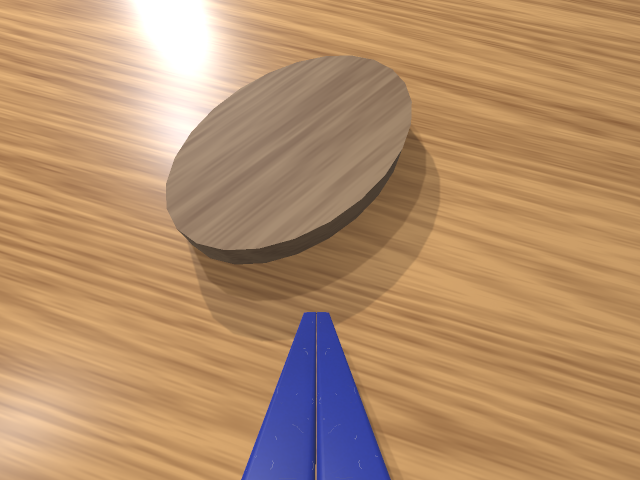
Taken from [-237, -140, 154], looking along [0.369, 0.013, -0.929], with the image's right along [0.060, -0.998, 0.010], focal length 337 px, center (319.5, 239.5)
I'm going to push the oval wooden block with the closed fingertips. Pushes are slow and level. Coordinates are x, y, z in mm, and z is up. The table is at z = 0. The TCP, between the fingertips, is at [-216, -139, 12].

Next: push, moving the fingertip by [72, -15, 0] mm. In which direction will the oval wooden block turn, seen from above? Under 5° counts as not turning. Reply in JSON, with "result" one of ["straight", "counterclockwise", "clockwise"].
{"result": "counterclockwise"}

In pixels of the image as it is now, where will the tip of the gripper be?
[355, 173]

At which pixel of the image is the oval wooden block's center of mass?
[297, 152]

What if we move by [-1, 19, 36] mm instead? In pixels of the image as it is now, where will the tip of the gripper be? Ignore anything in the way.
[255, 300]
